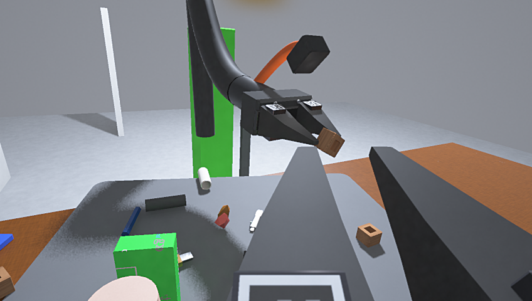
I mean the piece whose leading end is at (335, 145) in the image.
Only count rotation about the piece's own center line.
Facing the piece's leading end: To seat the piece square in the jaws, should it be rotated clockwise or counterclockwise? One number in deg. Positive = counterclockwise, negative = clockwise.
31.8
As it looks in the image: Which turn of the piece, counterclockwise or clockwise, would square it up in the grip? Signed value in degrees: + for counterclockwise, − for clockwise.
31.8
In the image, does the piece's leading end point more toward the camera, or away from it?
toward
